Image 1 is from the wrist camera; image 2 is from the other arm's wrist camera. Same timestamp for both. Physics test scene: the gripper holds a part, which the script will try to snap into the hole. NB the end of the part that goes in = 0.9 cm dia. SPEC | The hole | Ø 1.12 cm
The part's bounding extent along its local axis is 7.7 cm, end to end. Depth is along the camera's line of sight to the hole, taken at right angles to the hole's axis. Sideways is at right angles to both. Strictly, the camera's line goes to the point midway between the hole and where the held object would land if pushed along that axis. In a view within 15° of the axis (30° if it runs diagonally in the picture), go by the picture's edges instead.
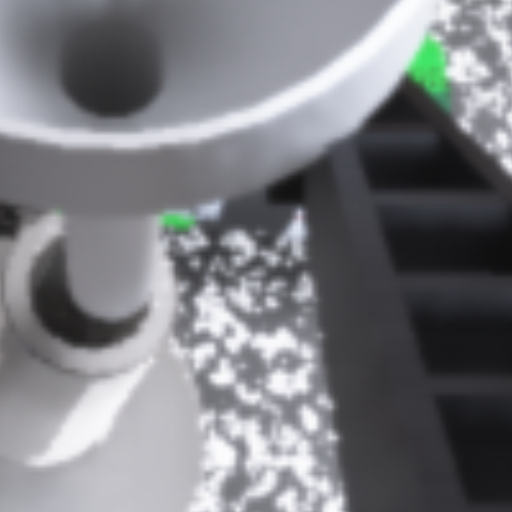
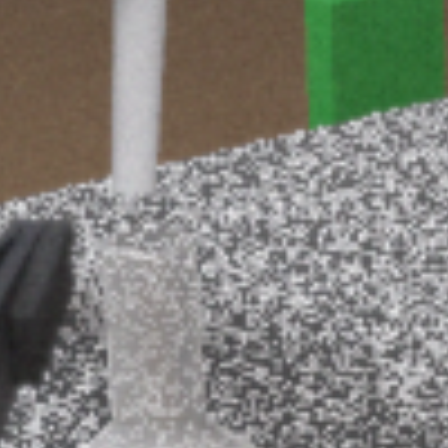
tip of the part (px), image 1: (111, 278)
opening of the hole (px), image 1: (90, 288)
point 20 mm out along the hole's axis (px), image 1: (134, 210)
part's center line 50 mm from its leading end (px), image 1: (112, 24)
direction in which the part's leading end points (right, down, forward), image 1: [0.02, 0.42, 0.91]
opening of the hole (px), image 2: (147, 240)
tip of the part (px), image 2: (133, 191)
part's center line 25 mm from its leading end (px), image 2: (138, 39)
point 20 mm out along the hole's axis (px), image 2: (139, 124)
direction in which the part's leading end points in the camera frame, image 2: [-0.05, 0.98, 0.19]
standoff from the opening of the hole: 8.4 mm
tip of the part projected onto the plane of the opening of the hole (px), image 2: (136, 239)
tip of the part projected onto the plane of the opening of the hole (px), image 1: (93, 308)

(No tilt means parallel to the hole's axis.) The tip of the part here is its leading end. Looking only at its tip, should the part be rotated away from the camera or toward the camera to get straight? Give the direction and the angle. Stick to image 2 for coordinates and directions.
Away from the camera, 9°

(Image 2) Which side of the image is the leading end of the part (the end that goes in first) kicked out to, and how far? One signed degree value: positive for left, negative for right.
6°

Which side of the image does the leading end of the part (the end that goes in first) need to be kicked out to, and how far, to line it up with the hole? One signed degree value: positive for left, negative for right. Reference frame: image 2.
-6°

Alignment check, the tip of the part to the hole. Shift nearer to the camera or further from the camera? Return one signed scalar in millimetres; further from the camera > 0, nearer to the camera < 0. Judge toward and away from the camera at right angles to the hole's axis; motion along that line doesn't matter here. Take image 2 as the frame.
-0.7

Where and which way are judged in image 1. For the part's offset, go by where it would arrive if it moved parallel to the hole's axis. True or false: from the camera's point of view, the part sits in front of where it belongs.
True

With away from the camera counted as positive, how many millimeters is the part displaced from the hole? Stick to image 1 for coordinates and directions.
-1.5 mm

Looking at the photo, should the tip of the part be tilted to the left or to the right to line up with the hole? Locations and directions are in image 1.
To the left.

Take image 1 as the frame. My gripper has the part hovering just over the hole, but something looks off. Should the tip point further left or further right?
Further left.
